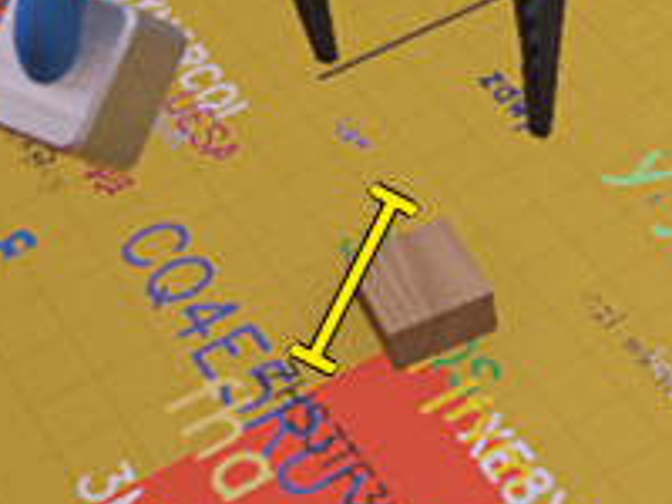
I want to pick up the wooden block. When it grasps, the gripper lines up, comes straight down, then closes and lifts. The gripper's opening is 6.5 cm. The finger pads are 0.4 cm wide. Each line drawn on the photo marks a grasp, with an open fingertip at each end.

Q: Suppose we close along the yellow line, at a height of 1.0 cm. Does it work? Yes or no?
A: No
